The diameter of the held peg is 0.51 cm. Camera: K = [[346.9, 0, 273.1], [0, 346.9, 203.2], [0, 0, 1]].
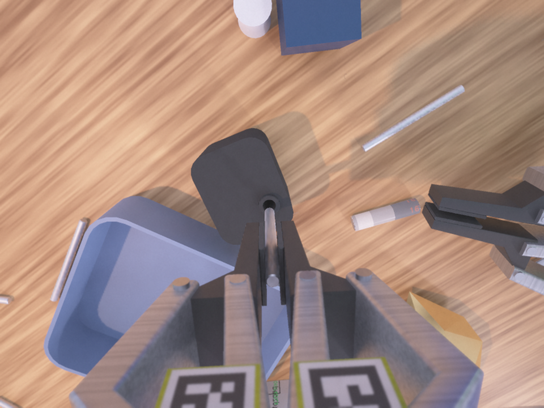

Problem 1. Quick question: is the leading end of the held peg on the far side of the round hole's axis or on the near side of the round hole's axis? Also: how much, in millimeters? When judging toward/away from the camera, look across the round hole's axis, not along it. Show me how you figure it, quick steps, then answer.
Tip at [269, 212], round hole at [269, 205]
Gap along the axis ≈ 4.5 mm
Pushed straight in, it lands at [269, 209]
Its miss has a component of 3.2 px to the far side
Scale that way ≈ 1.76 px/mm
Offset = 3.2 / 1.76 = 1.8 mm
So: far side, 1.8 mm

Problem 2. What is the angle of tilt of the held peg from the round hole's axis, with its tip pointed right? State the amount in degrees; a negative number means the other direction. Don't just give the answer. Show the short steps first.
Tip at [269, 212]
50 mm back along its center line: [271, 256]
If it were straight, that would be at [271, 256]
The difference has a component of 0.2 px left
At about 2.57 px/mm, that's 0.2 / 2.57 = 0.1 mm
Its back end leans asin(0.1 / 50) = 0° that way
So: 0

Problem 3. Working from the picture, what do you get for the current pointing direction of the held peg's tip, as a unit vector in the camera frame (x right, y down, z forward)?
[-0.03, -0.32, 0.95]

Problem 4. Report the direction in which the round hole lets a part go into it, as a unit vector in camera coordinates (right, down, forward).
[-0.03, -0.32, 0.95]

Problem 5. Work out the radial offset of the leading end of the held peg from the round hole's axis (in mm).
1.8 mm
